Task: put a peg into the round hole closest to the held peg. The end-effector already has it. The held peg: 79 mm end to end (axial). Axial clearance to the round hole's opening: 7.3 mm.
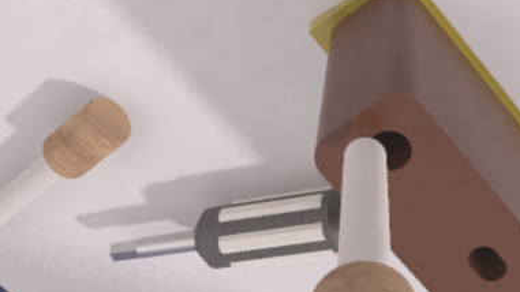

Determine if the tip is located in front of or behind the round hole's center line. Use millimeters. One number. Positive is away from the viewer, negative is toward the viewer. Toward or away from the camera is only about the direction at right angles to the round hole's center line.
-3
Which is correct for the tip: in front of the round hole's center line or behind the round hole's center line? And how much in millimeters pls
3 mm in front
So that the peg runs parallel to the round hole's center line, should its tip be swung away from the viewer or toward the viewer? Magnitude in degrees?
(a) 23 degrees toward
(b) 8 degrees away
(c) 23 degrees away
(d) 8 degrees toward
d
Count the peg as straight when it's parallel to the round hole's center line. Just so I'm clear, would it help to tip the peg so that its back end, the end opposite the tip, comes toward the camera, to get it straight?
No
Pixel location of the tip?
(365, 157)
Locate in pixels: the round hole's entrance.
(389, 151)
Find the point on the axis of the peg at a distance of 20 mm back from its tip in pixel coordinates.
(364, 199)
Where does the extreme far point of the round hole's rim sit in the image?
(388, 170)
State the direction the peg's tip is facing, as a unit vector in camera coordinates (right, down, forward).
[-0.03, -0.26, 0.96]
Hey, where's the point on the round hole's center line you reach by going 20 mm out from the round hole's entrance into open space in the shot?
(388, 205)
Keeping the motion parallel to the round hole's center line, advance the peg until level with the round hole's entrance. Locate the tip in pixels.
(366, 138)
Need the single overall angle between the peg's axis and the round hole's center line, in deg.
8
